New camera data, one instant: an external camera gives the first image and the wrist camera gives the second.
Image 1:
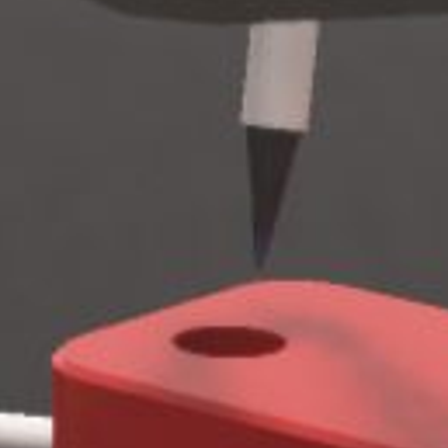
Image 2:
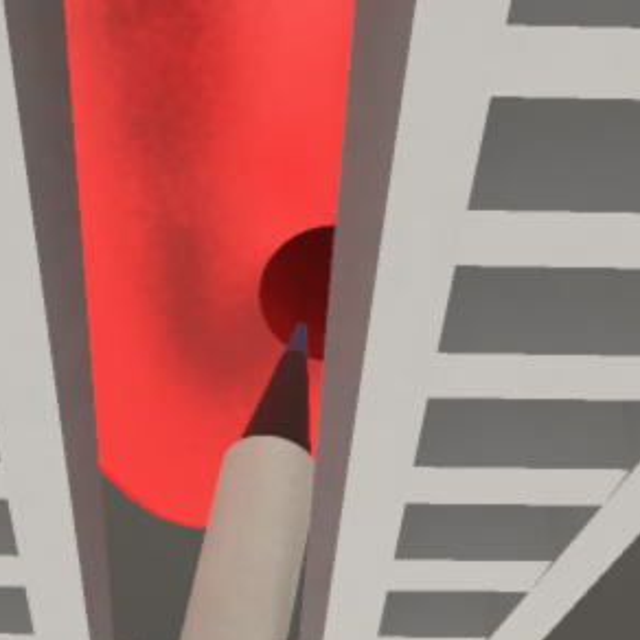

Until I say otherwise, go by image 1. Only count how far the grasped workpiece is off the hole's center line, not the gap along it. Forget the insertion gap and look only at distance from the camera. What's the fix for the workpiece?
Move it away from the camera.

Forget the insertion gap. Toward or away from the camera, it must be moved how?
Away from the camera

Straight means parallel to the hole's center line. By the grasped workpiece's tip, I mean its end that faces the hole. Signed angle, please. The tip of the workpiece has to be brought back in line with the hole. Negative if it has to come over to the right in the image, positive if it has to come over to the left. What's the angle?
-4.8°

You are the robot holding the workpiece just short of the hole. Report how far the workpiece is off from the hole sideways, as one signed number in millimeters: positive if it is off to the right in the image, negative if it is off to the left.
+3.1 mm

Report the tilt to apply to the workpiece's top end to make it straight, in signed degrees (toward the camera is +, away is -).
+12.2°

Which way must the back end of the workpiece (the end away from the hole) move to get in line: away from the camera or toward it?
Toward it

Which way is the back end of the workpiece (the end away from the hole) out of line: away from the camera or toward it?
Away from the camera
